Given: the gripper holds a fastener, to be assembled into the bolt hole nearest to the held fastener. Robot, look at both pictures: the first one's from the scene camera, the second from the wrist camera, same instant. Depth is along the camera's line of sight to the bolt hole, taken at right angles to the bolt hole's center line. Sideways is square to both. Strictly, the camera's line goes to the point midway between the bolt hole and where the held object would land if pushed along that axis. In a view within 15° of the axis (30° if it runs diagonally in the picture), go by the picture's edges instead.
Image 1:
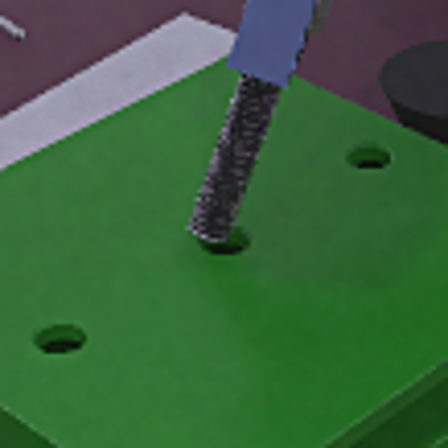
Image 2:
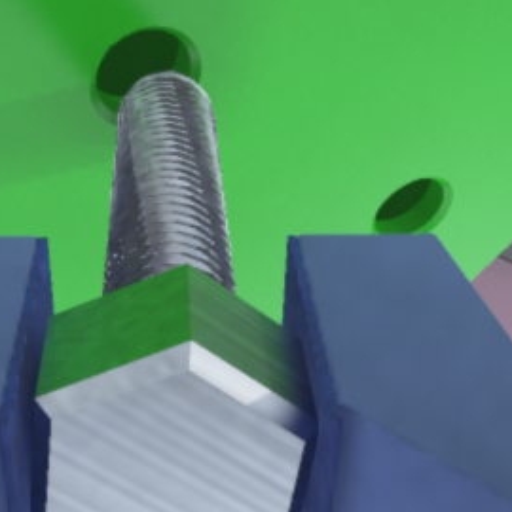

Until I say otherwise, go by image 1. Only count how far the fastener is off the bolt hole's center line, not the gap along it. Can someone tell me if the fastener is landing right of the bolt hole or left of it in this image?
It's landing left of it.
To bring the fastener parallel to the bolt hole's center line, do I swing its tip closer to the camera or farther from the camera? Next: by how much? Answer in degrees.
16 degrees farther
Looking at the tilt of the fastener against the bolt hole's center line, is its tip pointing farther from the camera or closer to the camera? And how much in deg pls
16 degrees closer
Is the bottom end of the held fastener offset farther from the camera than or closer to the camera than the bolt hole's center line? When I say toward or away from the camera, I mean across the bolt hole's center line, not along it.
closer
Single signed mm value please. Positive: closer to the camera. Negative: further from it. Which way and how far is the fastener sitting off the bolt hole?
0.9
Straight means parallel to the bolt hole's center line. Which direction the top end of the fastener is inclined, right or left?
It is inclined to the right.
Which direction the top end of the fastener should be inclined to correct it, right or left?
It should be inclined to the left.
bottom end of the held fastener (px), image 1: x=208, y=234
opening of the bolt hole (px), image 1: x=225, y=239
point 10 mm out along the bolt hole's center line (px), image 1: x=223, y=200
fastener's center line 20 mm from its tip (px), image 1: x=237, y=149
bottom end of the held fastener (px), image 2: x=166, y=117
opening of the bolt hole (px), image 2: x=146, y=79
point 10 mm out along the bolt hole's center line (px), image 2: x=179, y=140
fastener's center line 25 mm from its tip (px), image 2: x=168, y=221
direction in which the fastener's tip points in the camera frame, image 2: [-0.03, -0.58, 0.82]
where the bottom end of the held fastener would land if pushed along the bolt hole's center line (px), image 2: x=160, y=105
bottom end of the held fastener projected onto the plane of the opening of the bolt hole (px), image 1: x=208, y=242
